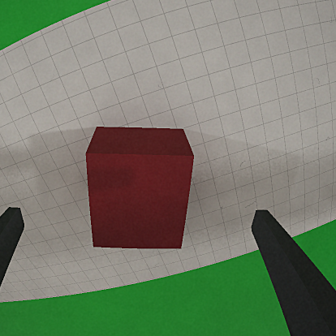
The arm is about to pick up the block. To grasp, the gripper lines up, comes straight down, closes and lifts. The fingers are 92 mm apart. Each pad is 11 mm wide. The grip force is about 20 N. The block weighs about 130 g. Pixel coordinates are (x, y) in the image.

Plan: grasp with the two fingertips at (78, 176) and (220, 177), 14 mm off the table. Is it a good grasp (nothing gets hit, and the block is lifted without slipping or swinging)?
Yes
